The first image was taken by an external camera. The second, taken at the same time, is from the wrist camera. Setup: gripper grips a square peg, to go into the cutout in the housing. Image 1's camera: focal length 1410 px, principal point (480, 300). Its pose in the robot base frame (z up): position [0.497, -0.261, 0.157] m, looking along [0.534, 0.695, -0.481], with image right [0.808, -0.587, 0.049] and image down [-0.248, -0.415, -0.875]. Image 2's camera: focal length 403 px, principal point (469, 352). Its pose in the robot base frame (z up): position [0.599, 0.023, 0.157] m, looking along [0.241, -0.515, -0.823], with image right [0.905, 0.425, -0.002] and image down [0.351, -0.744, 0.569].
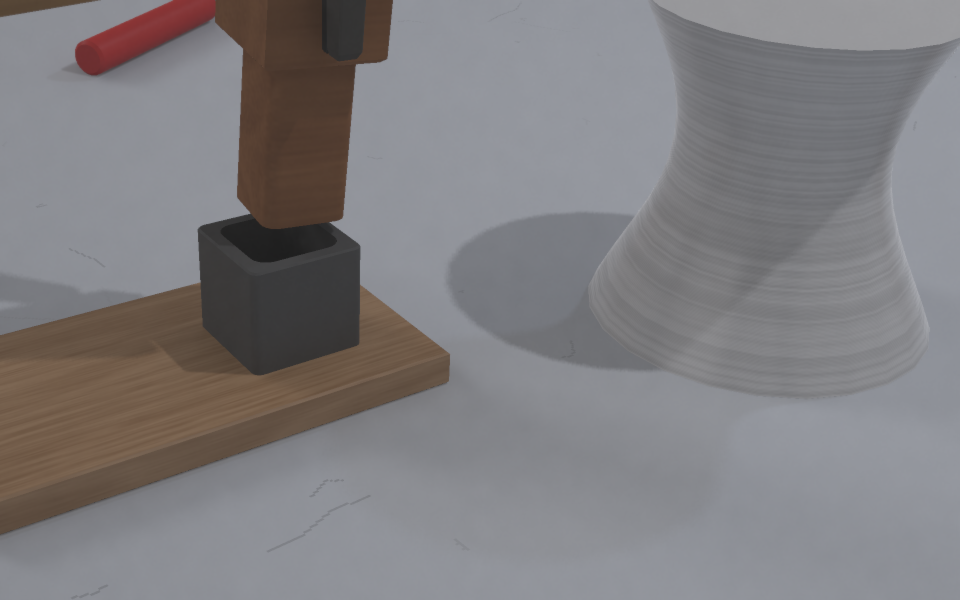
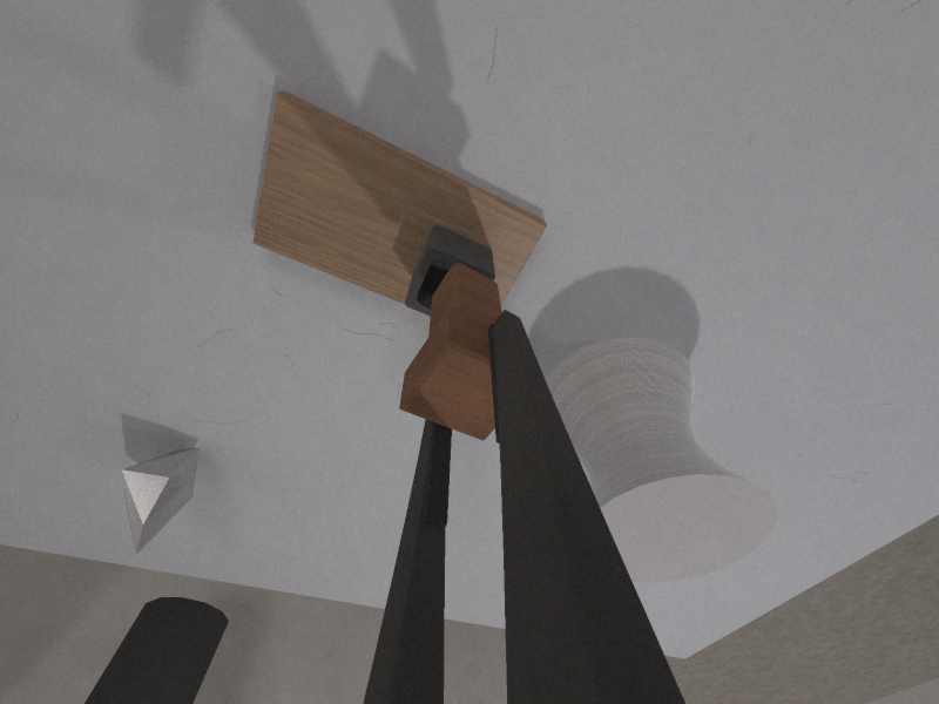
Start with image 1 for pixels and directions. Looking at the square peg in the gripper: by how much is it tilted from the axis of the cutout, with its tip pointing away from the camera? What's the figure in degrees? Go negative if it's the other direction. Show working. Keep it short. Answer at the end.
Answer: If it were straight, the square peg would be seen about 65° from end-on
It's seen about 64° from end-on
Its tail end leans 65 - 64 = 1° nearer to the camera, so its tip points further from the camera
Final answer: +1

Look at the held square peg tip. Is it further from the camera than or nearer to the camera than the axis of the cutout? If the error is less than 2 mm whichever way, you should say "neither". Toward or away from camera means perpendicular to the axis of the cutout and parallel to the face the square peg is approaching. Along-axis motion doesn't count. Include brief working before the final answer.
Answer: Image 1: tip at (289, 205), cutout at (278, 235)
Image 2: tip at (464, 293), cutout at (449, 290)
Let g be the gap along the axis, d the offset away from image 1's camera, and s the offset to the right in image 1
s ≈ 2.4 mm
In image 1 it looks 6.0 mm out along the axis: 0.9 g + 0.44 d = 6.0
In image 2 it looks 0.3 mm out along the axis: 0.44 g - 0.61 d + 0.66 s = 0.3
Solving: g = 4.2 mm, d = 5.1 mm
Final answer: Further

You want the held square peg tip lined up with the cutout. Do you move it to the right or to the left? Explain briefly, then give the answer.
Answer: Tip at (289, 205), cutout at (278, 235)
Gap along the axis ≈ 4.2 mm
Pushed straight in, it lands at (290, 224)
Its miss has a component of 11.9 px to the right
Scale that way ≈ 5.01 px/mm
Offset = 11.9 / 5.01 = 2.4 mm
Final answer: Left

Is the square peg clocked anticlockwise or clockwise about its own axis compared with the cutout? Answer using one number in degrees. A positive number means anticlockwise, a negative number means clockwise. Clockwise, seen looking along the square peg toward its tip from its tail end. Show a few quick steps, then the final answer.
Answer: Across its tip, its midline runs from (248, 211) to (329, 200)
Matched to the cutout, that would run from (250, 213) to (327, 198)
So it's rolled about 6° clockwise
Final answer: -6

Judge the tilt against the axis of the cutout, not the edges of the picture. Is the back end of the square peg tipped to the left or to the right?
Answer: right

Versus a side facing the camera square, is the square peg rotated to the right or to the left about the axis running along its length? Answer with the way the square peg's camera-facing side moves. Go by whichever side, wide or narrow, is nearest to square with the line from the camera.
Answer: Right
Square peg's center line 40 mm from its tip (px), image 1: (301, 14)
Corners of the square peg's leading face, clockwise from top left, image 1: (232, 192), (312, 182), (348, 219), (265, 230)
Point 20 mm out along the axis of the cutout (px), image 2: (446, 319)
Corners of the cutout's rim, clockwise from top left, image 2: (434, 255), (485, 278), (462, 322), (413, 302)
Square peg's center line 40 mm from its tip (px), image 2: (467, 372)
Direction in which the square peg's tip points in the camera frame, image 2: [-0.02, -0.62, 0.78]
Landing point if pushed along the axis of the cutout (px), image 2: (464, 287)
